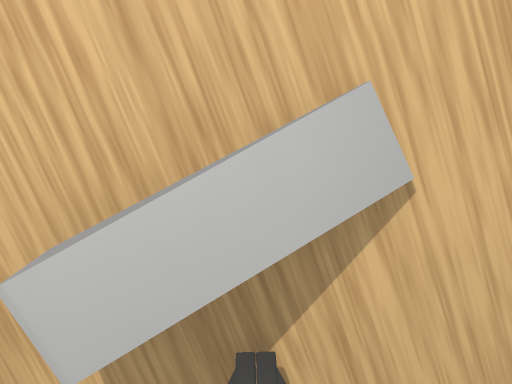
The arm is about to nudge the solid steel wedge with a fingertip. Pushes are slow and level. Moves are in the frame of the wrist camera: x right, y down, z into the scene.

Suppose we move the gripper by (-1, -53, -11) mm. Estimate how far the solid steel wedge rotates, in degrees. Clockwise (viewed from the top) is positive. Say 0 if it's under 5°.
-29
